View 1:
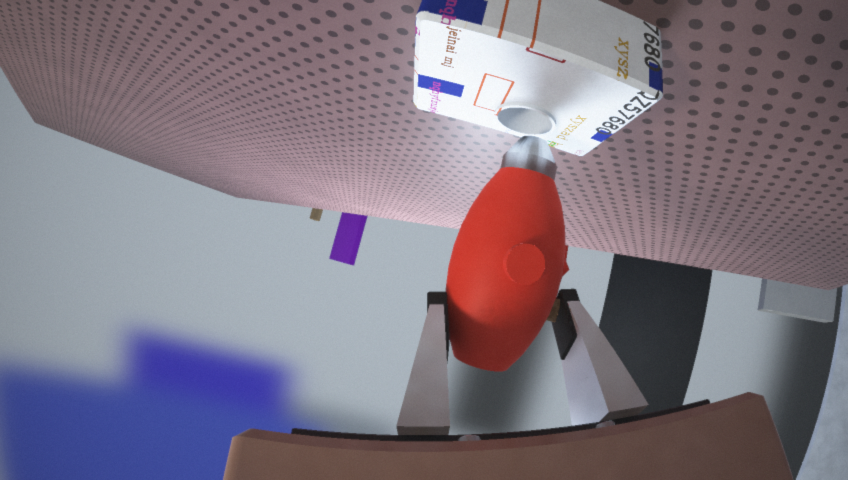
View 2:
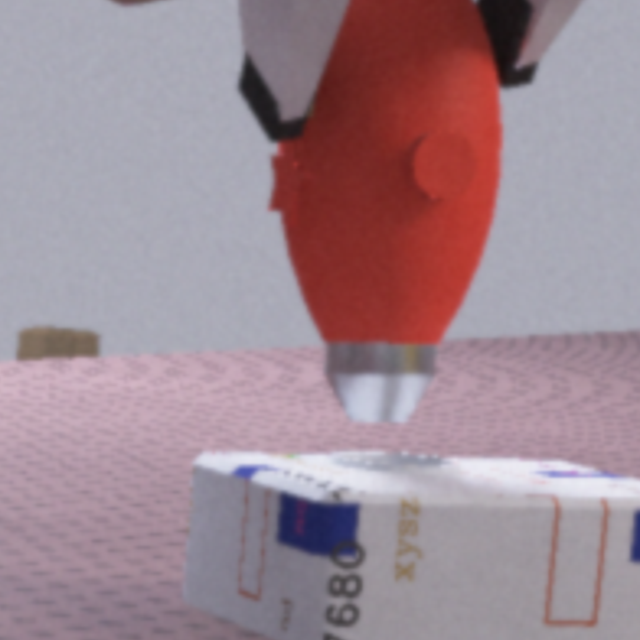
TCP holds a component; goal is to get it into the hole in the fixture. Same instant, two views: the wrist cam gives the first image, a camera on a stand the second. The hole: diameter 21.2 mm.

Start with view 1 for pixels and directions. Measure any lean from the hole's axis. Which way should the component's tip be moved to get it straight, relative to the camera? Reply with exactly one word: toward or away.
away

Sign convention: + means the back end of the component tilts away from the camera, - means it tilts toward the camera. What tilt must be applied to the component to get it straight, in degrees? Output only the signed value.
-5.0

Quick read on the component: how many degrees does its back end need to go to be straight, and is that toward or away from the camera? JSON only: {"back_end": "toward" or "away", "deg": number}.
{"back_end": "toward", "deg": 5.0}

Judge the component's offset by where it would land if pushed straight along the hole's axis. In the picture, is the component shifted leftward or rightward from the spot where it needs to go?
It's shifted rightward.
